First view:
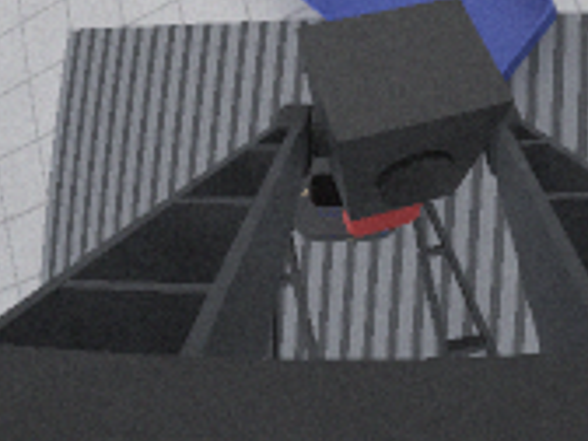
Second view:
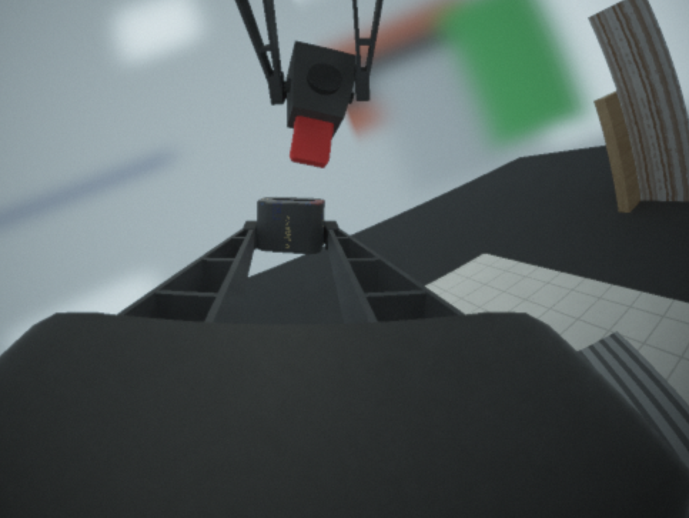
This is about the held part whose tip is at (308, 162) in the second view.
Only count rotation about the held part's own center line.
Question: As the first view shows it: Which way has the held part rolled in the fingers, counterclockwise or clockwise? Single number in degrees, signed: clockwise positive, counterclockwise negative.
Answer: -19.0

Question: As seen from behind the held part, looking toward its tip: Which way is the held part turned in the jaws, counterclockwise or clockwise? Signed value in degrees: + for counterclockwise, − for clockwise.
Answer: +19.0
